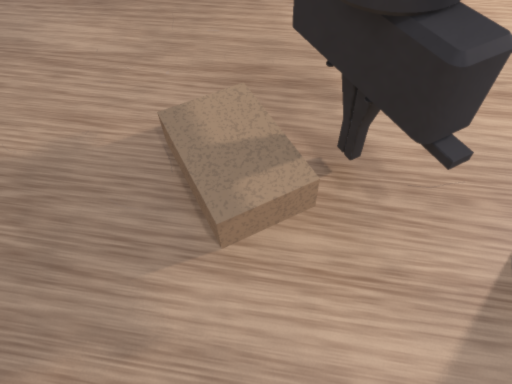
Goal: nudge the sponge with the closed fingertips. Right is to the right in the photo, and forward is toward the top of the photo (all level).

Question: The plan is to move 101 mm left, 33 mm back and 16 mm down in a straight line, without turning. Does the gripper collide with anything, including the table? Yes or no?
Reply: Yes
